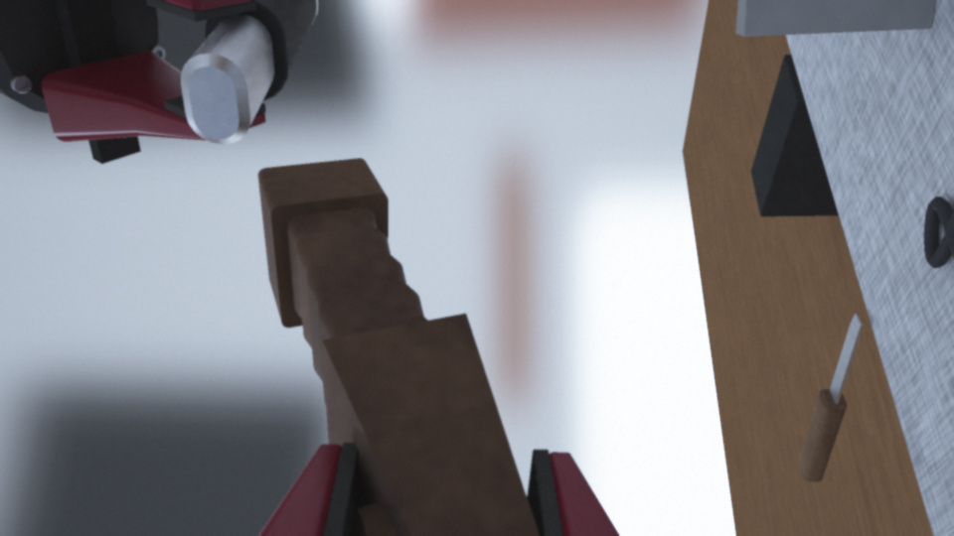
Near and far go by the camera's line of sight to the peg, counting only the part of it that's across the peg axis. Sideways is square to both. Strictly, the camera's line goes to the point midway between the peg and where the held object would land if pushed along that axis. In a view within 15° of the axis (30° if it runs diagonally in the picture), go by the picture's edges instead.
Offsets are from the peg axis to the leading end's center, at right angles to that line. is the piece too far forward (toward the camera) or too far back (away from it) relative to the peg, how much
too far back, 15.3 mm
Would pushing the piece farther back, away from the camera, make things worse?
Yes
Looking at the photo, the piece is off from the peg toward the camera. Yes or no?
No
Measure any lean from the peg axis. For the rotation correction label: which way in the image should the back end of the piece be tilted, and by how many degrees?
Left, 17°
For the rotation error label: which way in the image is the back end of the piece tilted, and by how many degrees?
Right, 17°
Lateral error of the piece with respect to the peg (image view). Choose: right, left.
Right
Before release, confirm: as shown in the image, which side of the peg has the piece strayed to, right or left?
Right
